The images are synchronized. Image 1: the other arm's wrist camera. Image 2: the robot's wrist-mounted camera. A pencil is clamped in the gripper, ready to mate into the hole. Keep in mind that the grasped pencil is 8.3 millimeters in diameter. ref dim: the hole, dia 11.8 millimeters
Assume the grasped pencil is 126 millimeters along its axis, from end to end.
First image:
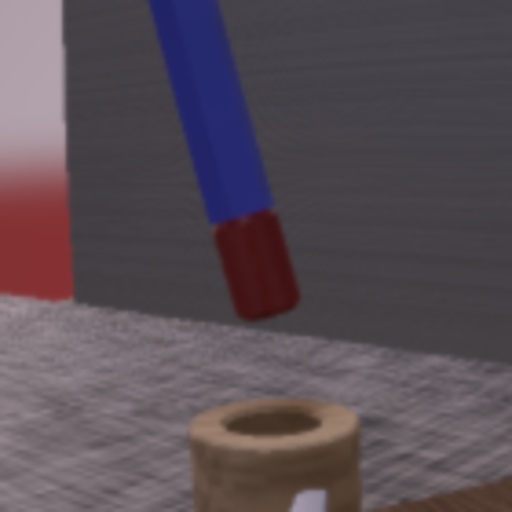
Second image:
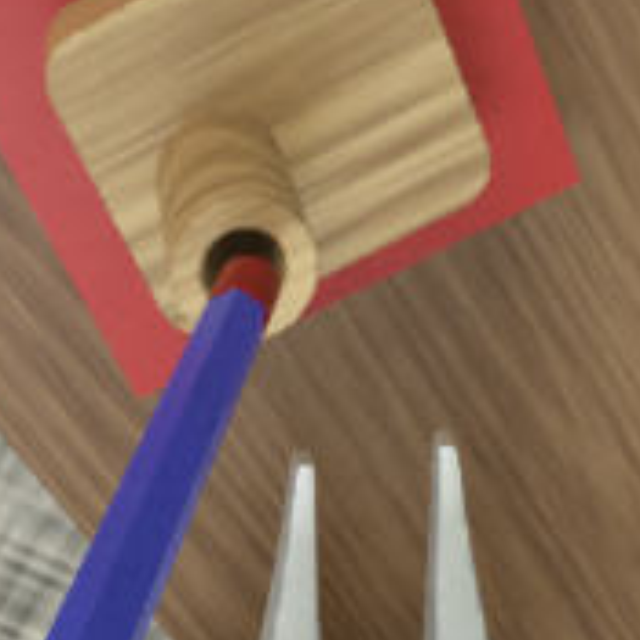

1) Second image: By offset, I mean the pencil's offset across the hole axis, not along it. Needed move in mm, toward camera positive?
-3.1 mm

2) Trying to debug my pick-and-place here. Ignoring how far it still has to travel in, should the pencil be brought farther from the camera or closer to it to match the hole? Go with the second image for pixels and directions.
Farther

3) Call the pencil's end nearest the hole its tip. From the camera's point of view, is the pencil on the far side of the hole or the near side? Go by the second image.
The near side

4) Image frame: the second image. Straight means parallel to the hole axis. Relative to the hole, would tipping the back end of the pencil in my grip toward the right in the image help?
Yes

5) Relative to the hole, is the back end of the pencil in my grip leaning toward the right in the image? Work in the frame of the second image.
No

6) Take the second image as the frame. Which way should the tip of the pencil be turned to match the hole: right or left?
Left
